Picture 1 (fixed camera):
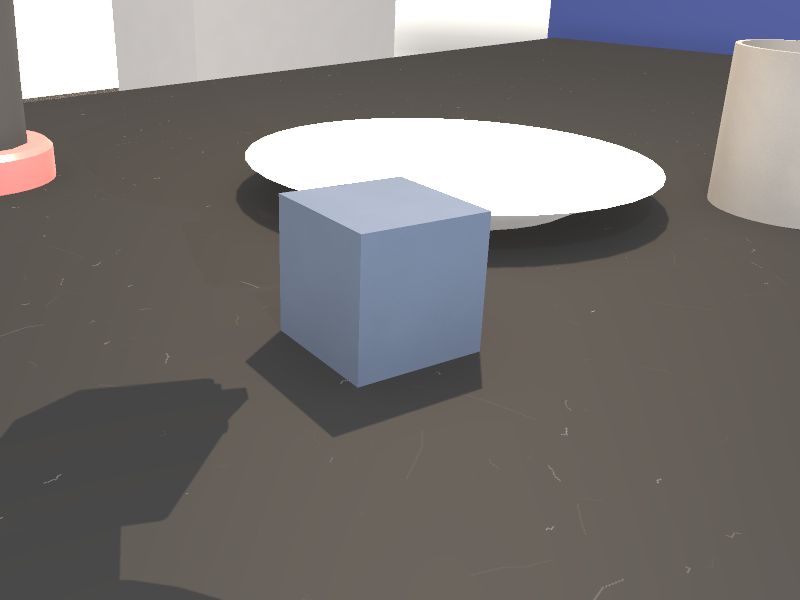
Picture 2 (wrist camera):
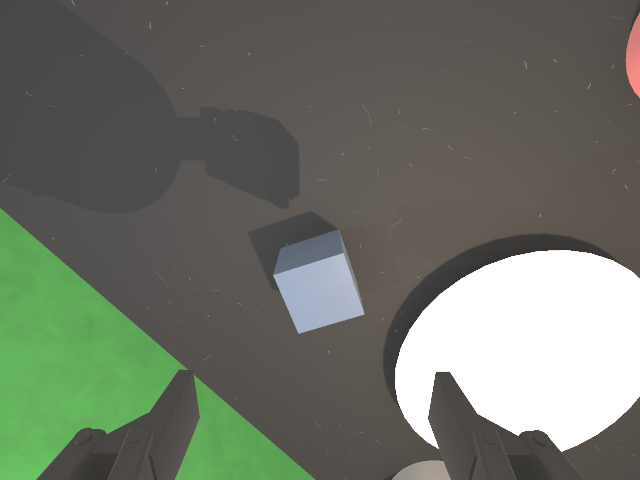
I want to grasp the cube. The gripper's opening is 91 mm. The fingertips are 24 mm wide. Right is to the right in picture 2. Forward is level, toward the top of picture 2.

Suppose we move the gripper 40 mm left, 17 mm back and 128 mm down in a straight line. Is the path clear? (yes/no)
no
